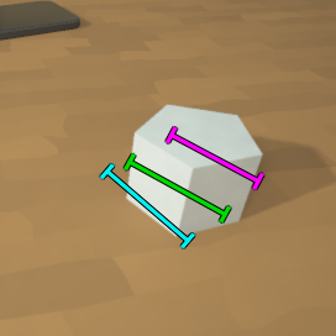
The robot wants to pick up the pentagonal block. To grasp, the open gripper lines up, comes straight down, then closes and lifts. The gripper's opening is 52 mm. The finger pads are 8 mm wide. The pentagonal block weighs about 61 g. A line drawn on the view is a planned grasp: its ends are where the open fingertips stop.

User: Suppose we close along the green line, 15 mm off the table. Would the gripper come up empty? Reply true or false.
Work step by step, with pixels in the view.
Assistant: Open fingertips: (129, 161) and (225, 214)
Way in: clear.
The fingers overlap it by 22 mm from their tips.
Width at the pads: 41 mm
Once gripped, the pads press on it about 20° from head-on.
Weight: about 61 g
Center of mass: (190, 167), 12 mm horizontally from the middle of where it's gripped
The pads can hold that.
Answer: false
